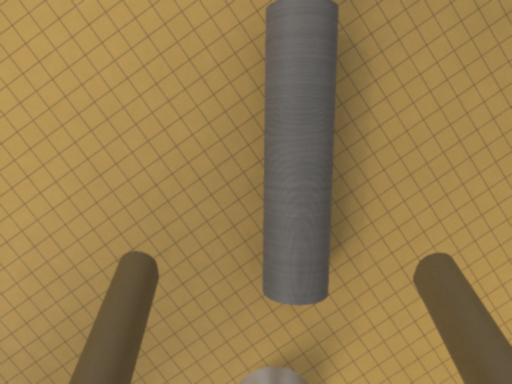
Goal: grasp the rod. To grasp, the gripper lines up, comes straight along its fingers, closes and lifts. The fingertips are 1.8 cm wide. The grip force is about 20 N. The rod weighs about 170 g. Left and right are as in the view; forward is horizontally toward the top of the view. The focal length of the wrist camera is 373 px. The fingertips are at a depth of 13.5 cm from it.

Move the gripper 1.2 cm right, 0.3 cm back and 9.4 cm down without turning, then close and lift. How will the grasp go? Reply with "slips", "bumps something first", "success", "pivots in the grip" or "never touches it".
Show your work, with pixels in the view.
Open fingertips: (213, 222) and (365, 223)
Their height above the table: 0.9 cm
Way in: clear.
The fingers overlap it by 3.7 cm from their tips.
Width at the pads: 3.8 cm
Once gripped, the pads press on it head-on.
Weight: about 170 g
Center of mass: (298, 157)
The pads can hold that.
Answer: success
